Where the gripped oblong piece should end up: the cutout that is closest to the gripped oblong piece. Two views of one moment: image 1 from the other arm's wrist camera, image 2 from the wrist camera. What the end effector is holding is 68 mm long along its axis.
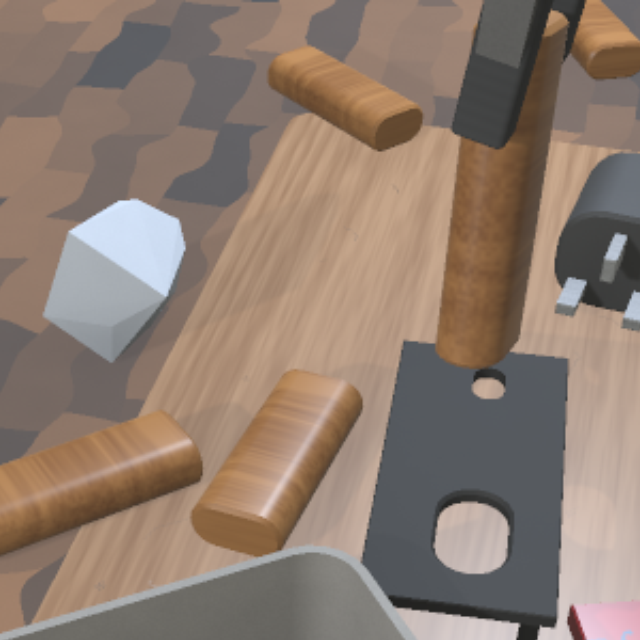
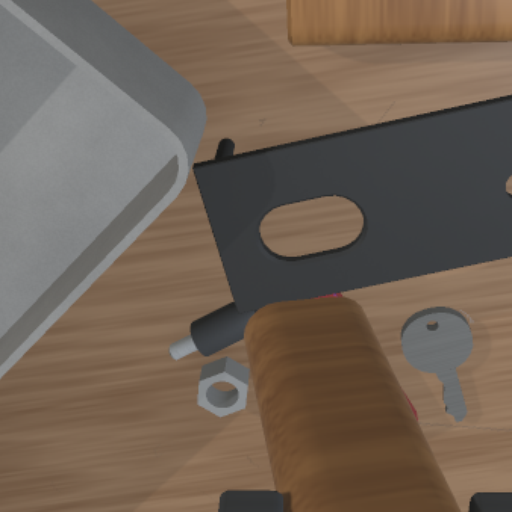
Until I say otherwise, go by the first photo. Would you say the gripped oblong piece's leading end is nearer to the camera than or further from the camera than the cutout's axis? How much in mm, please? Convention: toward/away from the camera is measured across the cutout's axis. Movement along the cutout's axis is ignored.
0.1 mm further

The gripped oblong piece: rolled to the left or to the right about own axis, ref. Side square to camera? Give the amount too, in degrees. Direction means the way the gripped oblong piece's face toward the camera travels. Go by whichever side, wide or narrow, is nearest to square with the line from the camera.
14° left

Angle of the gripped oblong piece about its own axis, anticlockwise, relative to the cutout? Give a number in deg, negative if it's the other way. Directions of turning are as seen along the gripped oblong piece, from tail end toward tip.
-14

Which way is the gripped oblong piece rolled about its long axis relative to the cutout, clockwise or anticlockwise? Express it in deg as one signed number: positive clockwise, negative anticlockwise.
14

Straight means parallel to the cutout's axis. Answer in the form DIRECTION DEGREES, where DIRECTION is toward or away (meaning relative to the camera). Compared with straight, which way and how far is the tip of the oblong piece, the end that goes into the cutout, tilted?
toward 12

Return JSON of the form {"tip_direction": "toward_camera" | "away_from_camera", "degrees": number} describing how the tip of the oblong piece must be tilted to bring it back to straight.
{"tip_direction": "away_from_camera", "degrees": 12}
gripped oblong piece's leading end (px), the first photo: (477, 347)
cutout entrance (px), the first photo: (473, 530)
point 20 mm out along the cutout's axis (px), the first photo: (482, 468)
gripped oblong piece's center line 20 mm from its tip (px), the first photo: (489, 260)
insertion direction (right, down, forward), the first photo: [-0.01, 0.69, 0.72]
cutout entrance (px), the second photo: (311, 230)
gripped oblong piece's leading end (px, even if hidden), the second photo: (305, 327)
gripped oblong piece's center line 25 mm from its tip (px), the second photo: (329, 397)
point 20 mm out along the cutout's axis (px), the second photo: (311, 267)
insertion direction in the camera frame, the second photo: [-0.03, -0.34, 0.94]
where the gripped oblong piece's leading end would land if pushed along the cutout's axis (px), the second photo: (307, 214)
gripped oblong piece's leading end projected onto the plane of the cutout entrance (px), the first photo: (451, 527)
